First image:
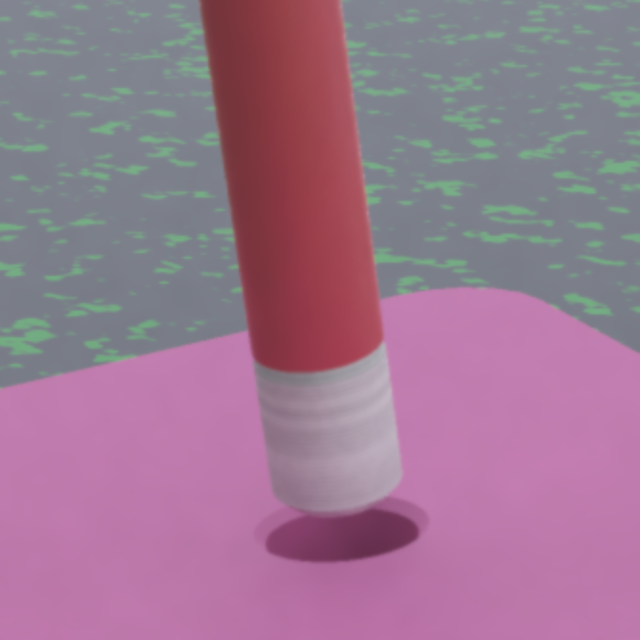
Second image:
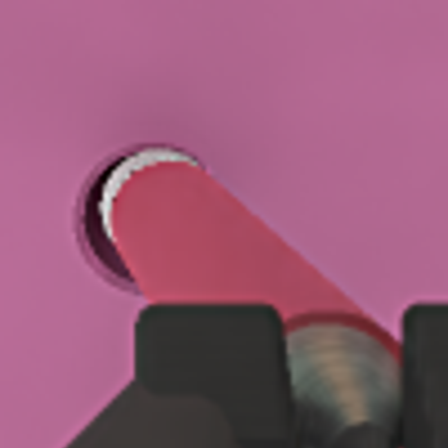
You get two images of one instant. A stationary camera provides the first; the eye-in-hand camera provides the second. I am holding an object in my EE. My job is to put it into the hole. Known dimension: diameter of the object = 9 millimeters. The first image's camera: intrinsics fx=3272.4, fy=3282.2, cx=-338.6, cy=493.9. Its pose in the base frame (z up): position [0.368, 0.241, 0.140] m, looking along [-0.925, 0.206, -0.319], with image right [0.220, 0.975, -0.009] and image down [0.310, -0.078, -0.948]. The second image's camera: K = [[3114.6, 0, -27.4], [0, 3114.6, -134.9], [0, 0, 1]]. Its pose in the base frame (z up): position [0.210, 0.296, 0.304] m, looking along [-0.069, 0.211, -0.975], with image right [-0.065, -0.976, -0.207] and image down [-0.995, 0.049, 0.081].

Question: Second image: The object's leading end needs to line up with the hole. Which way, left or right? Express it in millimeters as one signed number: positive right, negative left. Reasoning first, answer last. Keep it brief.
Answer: Leading end at (158, 206), hole at (151, 219)
Gap along the axis ≈ 3.4 mm
Pushed straight in, it lands at (158, 198)
Its miss has a component of 6.4 px right
Scale that way ≈ 12.65 px/mm
Offset = 6.4 / 12.65 = 0.5 mm
Answer: -0.5
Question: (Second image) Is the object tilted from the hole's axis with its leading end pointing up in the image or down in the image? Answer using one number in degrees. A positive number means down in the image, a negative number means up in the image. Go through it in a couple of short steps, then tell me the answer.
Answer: Leading end at (158, 206)
50 mm back along its center line: (220, 280)
If it were straight, that would be at (165, 352)
The difference has a component of 71.6 px up in the image
At about 15.9 px/mm, that's 71.6 / 15.9 = 4.5 mm
Its back end leans asin(4.5 / 50) = 5° that way, so its leading end points down in the image
Answer: 5
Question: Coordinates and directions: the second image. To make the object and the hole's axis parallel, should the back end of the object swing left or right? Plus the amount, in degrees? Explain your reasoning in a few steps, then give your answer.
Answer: Leading end at (158, 206)
50 mm back along its center line: (220, 280)
If it were straight, that would be at (165, 352)
The difference has a component of 54.5 px right
At about 16.15 px/mm, that's 54.5 / 16.15 = 3.4 mm
Its back end leans asin(3.4 / 50) = 4° that way, so its leading end points left
Answer: Left, 4°
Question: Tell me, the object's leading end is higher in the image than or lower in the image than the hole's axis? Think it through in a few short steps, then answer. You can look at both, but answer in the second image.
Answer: Leading end at (158, 206), hole at (151, 219)
Gap along the axis ≈ 3.4 mm
Pushed straight in, it lands at (158, 198)
Its miss has a component of 21.5 px up in the image
Scale that way ≈ 12.49 px/mm
Offset = 21.5 / 12.49 = 1.7 mm
Answer: Higher
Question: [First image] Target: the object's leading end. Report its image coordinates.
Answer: (338, 492)
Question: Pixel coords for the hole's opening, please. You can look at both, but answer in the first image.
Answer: (340, 527)
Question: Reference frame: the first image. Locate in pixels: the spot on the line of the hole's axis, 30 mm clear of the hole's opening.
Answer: (301, 119)
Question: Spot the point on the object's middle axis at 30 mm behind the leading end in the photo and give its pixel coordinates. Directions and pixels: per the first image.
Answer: (282, 94)
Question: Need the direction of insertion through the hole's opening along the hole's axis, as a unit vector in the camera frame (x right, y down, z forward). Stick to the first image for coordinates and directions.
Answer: [0.16, 0.92, 0.35]
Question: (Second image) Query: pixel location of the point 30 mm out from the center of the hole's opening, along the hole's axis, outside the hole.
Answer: (154, 300)
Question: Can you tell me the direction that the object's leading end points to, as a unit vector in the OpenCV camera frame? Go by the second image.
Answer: [-0.02, 0.02, 1.00]
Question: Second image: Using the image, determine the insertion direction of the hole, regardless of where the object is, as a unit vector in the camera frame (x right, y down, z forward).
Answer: [0.05, -0.07, 1.00]
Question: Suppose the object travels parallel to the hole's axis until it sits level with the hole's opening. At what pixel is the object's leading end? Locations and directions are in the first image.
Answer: (342, 537)
